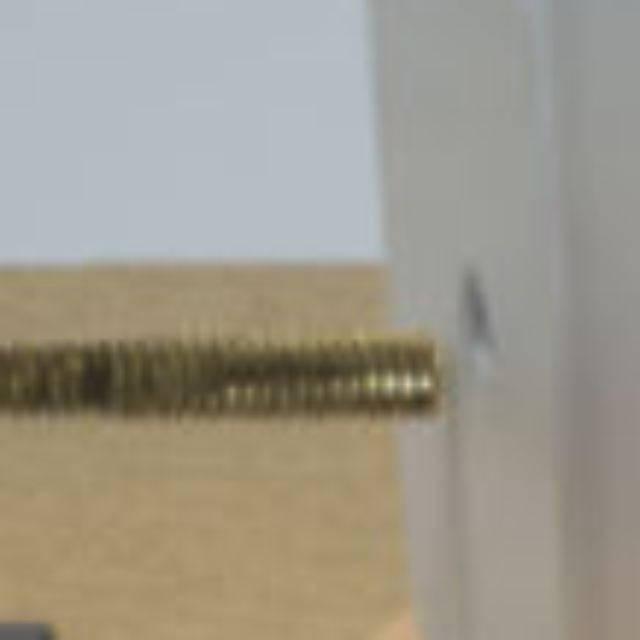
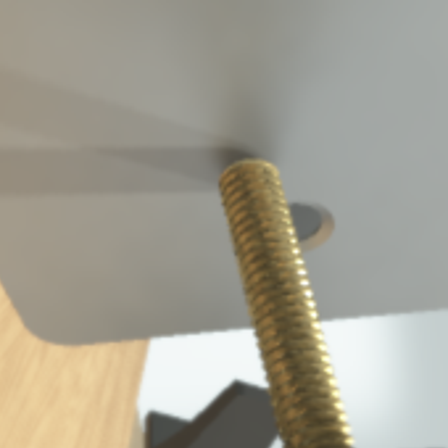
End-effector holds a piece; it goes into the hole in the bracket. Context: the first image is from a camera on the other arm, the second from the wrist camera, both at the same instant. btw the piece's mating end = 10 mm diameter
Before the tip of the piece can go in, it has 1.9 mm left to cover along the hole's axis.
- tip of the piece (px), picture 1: (434, 375)
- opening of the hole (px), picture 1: (474, 334)
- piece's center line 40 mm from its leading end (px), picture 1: (57, 379)
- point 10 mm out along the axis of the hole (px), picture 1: (374, 344)
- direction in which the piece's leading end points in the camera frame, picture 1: [0.96, -0.03, 0.27]
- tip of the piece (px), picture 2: (248, 179)
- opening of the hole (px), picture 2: (293, 228)
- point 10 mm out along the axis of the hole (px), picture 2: (300, 274)
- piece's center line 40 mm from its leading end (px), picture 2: (307, 405)
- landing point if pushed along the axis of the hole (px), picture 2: (247, 170)
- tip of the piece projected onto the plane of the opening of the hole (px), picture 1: (451, 373)
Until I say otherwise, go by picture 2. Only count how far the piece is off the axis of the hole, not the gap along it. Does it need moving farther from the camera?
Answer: Yes.
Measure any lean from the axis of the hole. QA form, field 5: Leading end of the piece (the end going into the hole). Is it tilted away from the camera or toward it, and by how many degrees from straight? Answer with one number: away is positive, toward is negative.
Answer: -4.4°
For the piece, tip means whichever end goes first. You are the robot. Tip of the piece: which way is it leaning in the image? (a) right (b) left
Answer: b
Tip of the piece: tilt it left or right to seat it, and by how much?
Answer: Right by 6.6°
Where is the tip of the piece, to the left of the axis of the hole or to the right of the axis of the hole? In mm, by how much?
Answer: left, 6.4 mm
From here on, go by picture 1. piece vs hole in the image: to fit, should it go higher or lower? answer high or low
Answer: high
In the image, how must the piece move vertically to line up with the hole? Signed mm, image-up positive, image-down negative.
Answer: +3.8 mm
